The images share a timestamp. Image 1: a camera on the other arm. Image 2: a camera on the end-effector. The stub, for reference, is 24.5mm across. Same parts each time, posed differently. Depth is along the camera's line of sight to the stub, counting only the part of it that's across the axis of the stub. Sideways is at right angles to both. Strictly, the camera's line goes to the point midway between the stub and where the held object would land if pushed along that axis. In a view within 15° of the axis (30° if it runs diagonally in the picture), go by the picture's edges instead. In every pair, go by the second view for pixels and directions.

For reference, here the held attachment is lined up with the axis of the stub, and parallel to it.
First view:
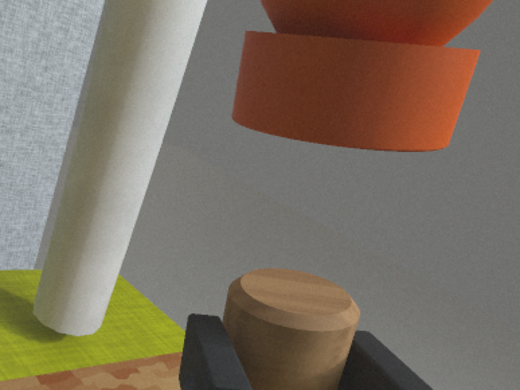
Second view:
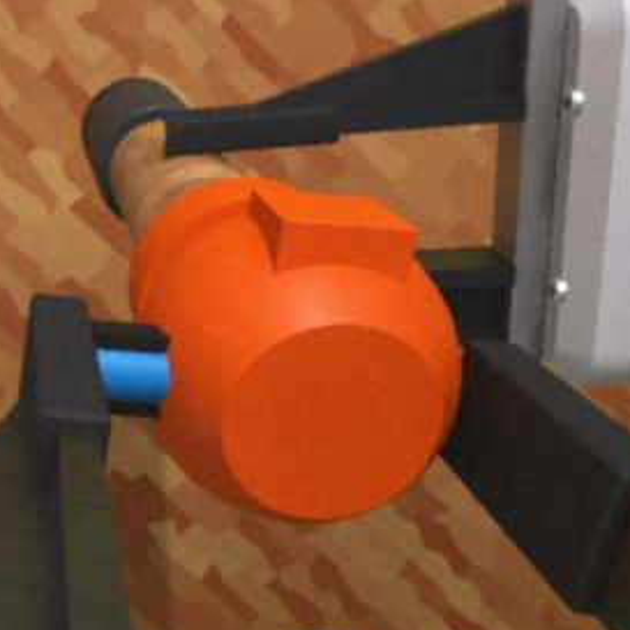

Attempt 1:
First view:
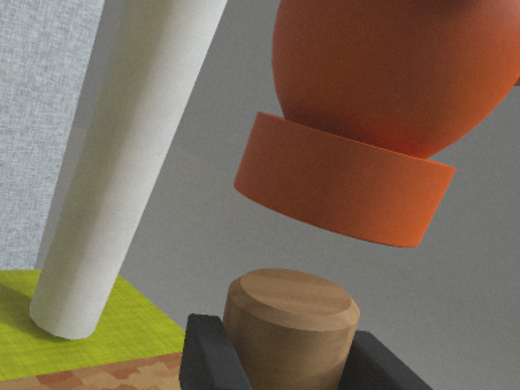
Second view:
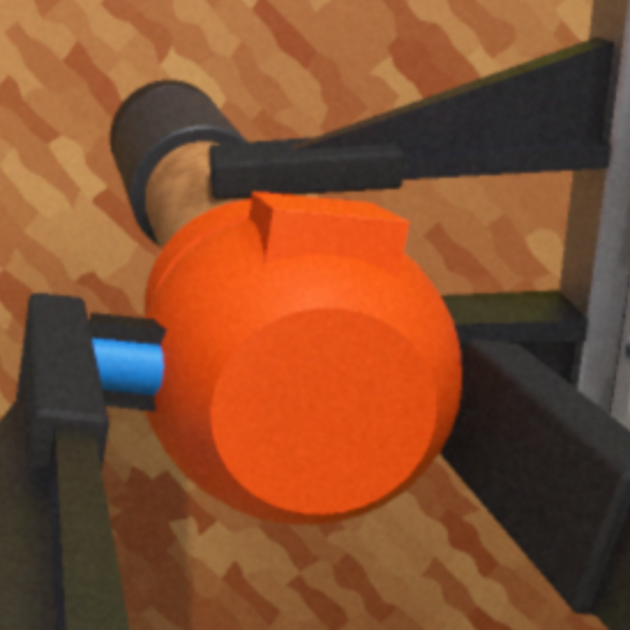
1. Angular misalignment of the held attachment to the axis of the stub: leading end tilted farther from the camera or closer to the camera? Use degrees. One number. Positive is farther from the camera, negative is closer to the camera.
+10.4

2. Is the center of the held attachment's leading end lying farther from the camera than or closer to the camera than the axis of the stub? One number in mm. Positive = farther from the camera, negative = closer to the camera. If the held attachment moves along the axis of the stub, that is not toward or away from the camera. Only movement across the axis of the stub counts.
-3.6
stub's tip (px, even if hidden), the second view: [251, 283]
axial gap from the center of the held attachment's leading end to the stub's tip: 14.5 mm

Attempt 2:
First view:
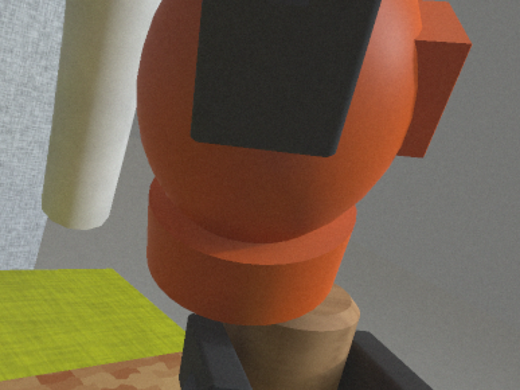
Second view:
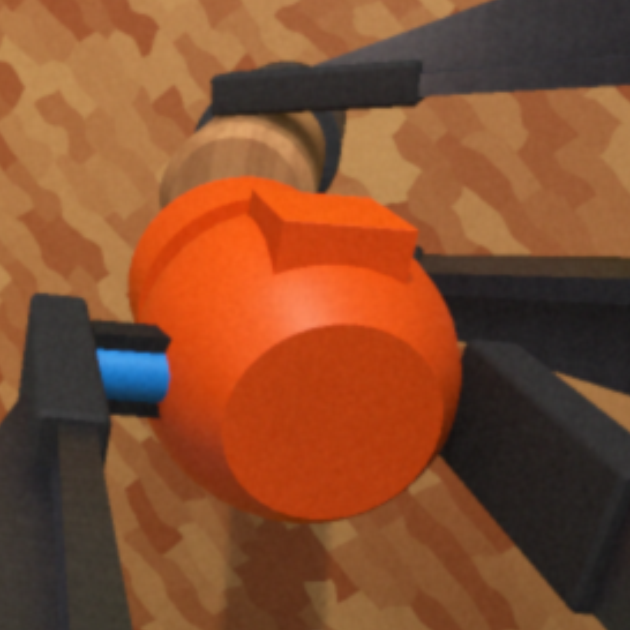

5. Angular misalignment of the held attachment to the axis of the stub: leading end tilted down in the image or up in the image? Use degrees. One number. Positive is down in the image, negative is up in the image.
-2.3

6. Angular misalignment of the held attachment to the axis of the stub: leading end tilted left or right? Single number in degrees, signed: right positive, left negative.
-18.9

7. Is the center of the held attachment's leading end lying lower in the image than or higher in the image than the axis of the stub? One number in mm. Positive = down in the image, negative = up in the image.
+11.7
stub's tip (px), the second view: [233, 201]
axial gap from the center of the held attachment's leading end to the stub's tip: 5.6 mm

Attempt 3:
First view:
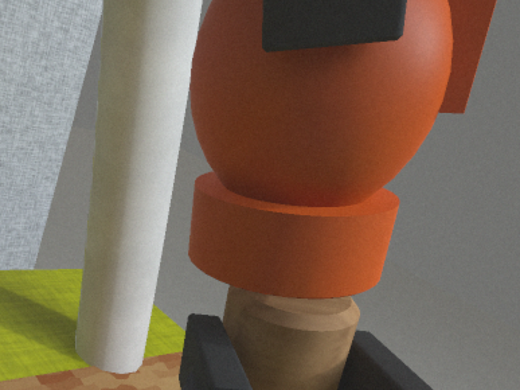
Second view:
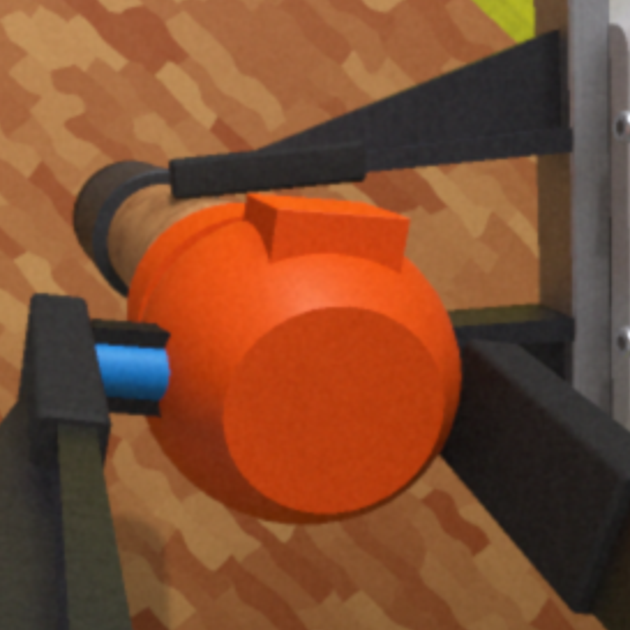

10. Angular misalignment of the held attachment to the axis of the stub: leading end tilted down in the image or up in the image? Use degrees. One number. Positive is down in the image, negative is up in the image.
-2.7

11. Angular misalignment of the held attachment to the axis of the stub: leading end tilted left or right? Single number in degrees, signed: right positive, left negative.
+1.1

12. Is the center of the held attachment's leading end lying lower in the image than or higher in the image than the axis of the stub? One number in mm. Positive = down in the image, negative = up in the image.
+4.1
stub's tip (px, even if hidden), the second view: [218, 277]
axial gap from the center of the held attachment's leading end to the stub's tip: 5.9 mm

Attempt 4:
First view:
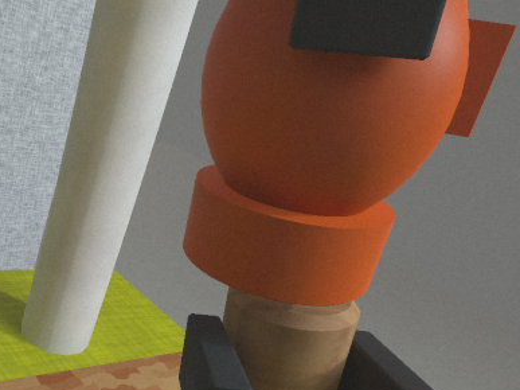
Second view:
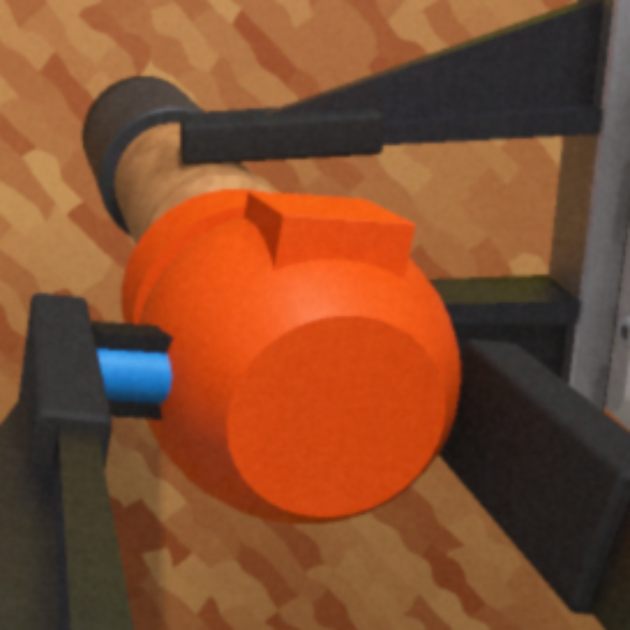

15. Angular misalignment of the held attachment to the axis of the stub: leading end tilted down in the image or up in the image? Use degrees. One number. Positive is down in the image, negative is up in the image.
+3.2

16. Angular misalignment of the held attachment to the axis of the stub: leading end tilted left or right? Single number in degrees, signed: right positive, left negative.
-1.7

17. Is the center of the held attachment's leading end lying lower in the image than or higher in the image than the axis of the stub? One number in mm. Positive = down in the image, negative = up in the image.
+5.3
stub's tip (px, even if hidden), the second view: [221, 252]
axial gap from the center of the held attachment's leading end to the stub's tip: 5.4 mm
